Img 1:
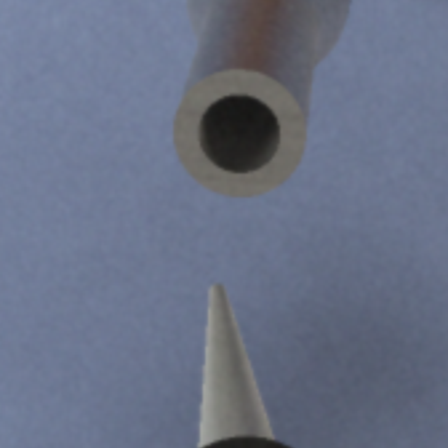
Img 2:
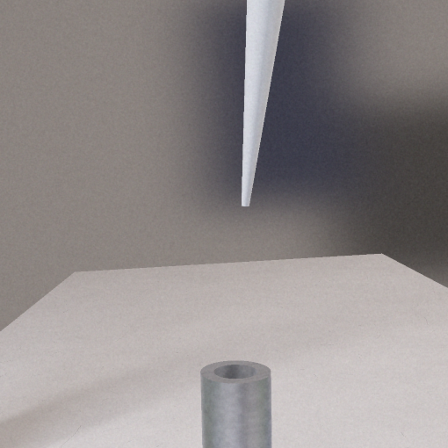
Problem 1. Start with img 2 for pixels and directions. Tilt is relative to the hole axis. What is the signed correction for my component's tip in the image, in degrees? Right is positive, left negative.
6.6°
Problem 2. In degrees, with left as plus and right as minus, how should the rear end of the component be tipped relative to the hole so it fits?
+6.6°
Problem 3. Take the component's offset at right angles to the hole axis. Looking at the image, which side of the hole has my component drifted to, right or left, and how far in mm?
Right, 2.4 mm
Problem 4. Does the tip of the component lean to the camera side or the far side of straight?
It leans to the camera side, by 2.4°.
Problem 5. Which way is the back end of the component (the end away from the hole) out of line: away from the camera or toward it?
Away from the camera
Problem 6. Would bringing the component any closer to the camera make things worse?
Yes
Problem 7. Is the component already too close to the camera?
Yes
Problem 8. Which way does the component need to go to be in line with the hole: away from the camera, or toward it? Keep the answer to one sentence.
It needs to go away from the camera.
